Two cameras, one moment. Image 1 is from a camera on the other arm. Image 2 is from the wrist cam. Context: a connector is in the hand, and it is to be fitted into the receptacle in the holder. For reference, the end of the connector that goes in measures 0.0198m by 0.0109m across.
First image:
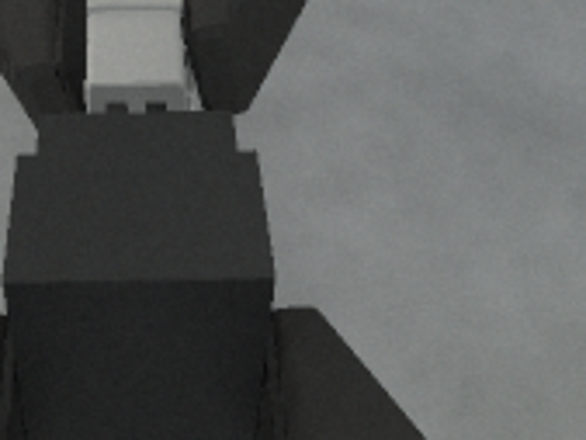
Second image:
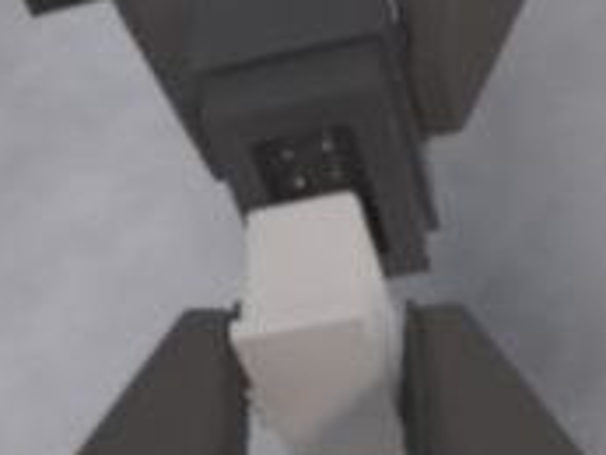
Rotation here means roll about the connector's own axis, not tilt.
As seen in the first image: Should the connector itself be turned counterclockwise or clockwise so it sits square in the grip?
Counterclockwise
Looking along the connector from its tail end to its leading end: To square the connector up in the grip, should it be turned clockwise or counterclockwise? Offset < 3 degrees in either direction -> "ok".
Clockwise
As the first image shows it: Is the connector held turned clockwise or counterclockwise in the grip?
Clockwise
